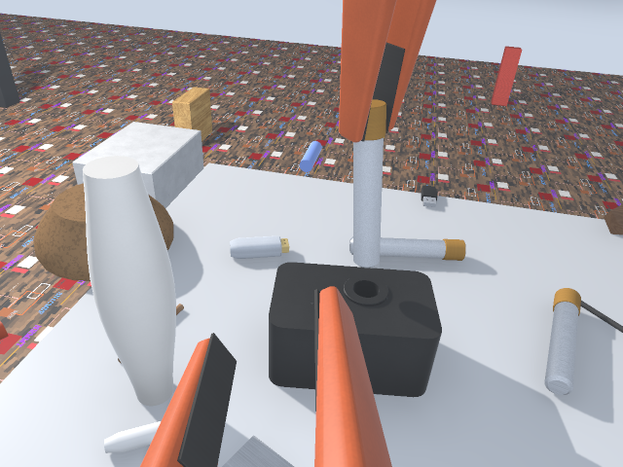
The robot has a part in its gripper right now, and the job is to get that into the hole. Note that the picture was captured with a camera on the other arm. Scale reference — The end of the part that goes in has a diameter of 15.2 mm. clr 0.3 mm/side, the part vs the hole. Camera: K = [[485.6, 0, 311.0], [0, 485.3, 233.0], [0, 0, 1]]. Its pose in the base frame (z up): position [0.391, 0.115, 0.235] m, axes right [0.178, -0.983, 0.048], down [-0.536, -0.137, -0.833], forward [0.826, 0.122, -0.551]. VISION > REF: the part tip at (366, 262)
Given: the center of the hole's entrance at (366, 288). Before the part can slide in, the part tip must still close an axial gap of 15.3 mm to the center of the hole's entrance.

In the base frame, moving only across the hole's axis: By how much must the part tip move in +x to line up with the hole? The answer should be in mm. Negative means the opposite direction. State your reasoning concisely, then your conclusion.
Move right ≈ 2.0 mm, along [0.00, -1.00, 0.00]
Move away from the camera ≈ -5.0 mm, along [1.00, 0.00, 0.00]
x: 2.0 × 0.0 + -5.0 × 1.0 = -5.0 mm
Answer: -5.0
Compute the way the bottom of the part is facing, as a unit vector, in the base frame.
[-0.07, -0.10, -0.99]
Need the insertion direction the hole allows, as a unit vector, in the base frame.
[0.00, 0.00, -1.00]
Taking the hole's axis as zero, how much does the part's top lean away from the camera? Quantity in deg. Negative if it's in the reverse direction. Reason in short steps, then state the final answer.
If it were straight, the part would be seen about 54° from end-on
It's seen about 58° from end-on
Its top leans 58 - 54 = 4° away from the camera, so its bottom points toward the camera
Answer: 4
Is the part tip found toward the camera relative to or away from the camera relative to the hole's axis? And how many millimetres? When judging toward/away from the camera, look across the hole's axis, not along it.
away, 5.0 mm
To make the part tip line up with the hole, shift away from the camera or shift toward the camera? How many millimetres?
toward, 5.0 mm
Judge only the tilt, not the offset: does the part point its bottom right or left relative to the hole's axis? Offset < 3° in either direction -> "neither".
right
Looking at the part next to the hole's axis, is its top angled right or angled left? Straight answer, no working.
left
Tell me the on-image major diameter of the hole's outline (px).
27 px
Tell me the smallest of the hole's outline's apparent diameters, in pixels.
17 px
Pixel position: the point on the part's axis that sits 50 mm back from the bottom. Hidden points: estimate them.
(367, 183)
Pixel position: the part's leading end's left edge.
(356, 262)
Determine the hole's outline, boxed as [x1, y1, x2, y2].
[352, 280, 379, 297]
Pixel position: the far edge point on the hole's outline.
(367, 280)
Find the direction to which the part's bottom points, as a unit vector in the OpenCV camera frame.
[0.04, 0.88, 0.48]
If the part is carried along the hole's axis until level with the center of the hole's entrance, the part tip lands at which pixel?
(363, 283)
